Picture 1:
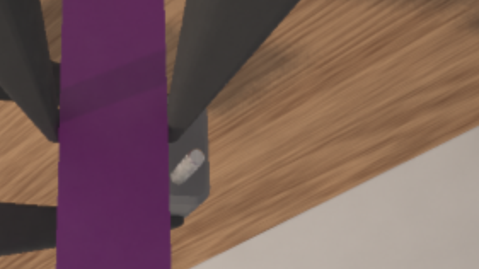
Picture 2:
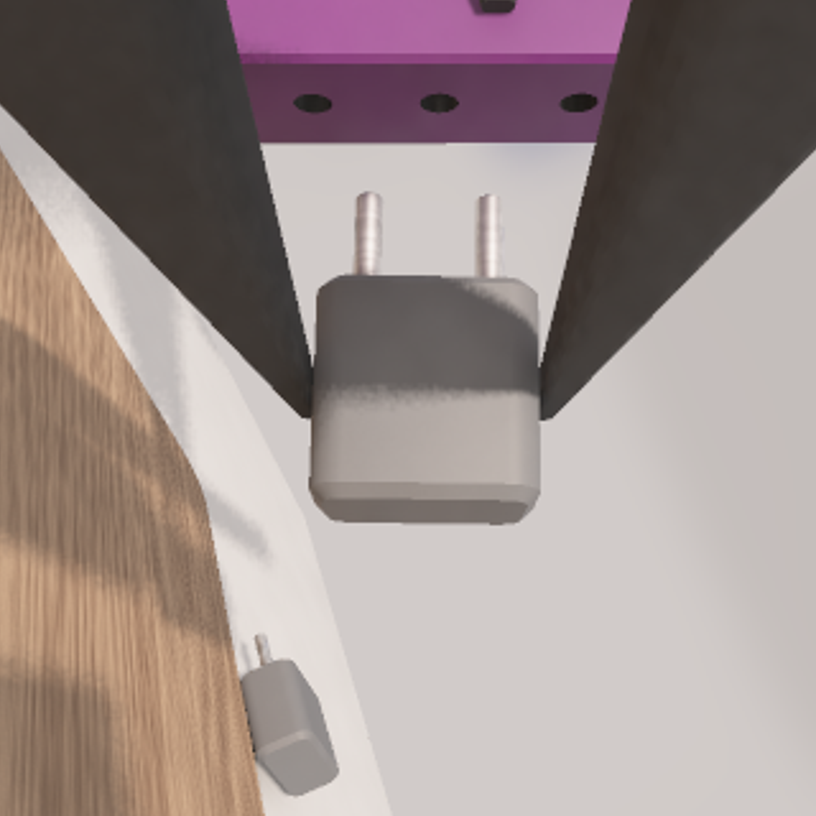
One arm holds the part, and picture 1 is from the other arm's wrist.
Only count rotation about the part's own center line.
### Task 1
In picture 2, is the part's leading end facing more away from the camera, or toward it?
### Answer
away
